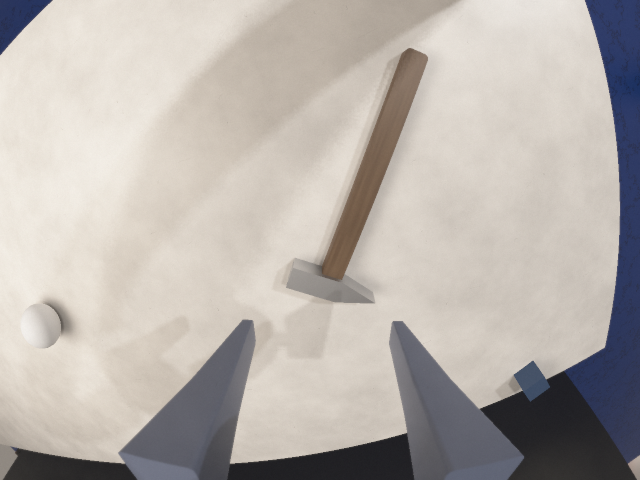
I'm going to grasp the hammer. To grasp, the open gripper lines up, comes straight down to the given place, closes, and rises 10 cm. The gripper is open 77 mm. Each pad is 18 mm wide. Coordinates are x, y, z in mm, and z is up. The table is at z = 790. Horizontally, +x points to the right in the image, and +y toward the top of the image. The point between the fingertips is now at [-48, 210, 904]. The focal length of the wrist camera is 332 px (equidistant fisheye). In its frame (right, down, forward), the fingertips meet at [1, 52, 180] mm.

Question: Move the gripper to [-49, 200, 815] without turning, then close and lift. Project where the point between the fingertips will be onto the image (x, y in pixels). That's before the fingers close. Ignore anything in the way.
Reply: [322, 275]

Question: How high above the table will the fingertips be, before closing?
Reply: 25 mm

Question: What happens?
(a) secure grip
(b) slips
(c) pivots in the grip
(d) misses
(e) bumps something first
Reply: d

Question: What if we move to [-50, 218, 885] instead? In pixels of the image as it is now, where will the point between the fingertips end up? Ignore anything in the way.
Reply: [319, 302]

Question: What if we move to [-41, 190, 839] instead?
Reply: [331, 300]

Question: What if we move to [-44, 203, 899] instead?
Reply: [330, 336]

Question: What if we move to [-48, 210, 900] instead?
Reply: [322, 328]
